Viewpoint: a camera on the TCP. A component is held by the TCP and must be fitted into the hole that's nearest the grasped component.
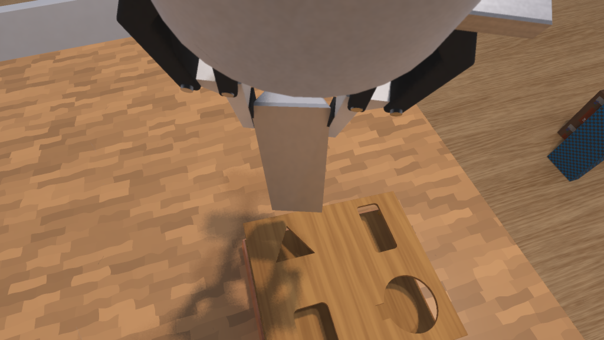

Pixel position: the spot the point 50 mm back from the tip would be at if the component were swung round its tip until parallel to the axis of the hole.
(305, 160)
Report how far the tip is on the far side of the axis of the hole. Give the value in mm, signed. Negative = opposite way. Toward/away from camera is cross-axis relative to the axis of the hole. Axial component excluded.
+6.0
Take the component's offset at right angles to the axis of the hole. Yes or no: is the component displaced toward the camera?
No
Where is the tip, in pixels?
(297, 199)
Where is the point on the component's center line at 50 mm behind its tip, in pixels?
(295, 162)
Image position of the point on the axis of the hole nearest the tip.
(301, 206)
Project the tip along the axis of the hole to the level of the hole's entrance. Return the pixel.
(290, 240)
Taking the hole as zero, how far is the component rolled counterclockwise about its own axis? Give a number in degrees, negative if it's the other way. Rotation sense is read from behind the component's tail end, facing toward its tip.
-19.7
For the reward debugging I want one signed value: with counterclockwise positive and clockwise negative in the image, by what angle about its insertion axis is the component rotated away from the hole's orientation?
-19.7°
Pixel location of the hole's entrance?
(292, 246)
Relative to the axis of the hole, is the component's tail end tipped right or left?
Left
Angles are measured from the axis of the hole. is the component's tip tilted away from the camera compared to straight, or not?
yes
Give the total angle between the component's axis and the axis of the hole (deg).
7.2°
